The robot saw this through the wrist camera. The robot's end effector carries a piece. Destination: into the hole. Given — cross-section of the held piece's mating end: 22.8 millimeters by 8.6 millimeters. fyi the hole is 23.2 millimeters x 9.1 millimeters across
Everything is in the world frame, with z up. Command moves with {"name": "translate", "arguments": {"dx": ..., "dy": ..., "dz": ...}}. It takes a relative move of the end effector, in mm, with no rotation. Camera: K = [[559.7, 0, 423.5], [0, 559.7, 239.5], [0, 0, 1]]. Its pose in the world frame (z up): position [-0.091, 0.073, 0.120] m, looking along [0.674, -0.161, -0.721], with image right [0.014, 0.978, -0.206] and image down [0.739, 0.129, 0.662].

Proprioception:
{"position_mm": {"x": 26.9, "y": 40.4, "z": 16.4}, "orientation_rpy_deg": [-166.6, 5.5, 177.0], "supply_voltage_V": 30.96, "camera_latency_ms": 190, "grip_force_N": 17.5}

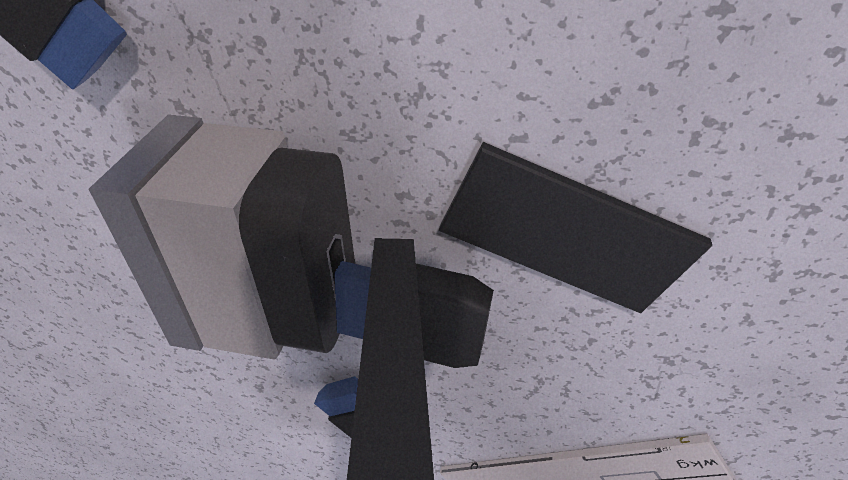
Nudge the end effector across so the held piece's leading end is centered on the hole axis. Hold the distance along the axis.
{"name": "translate", "arguments": {"dx": -2.0, "dy": 0.0, "dz": -6.8}}
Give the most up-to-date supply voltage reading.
30.96 V
